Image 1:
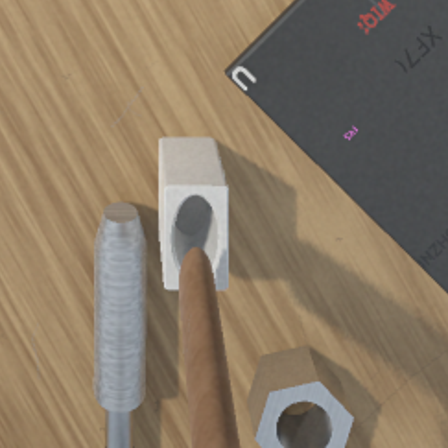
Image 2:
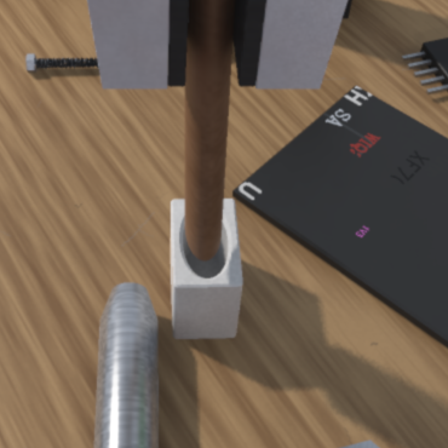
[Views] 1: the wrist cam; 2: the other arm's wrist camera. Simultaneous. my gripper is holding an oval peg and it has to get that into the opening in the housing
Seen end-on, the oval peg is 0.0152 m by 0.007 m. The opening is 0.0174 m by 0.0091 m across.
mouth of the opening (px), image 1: (196, 239)
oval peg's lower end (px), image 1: (196, 284)
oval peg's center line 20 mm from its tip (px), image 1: (206, 373)
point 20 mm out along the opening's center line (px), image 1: (208, 312)
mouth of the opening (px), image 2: (205, 239)
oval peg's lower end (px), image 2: (203, 227)
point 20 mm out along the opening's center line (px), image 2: (209, 174)
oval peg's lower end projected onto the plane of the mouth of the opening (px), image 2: (201, 253)
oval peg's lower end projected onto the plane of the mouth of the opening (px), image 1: (191, 255)
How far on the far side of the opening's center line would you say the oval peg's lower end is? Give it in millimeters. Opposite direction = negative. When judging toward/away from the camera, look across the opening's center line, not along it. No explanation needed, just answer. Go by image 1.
3.1
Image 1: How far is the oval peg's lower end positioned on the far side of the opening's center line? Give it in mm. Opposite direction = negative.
3.1
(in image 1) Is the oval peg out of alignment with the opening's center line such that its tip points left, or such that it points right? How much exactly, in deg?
1° right
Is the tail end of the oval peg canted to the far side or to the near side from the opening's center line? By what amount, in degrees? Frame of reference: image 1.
1° to the far side
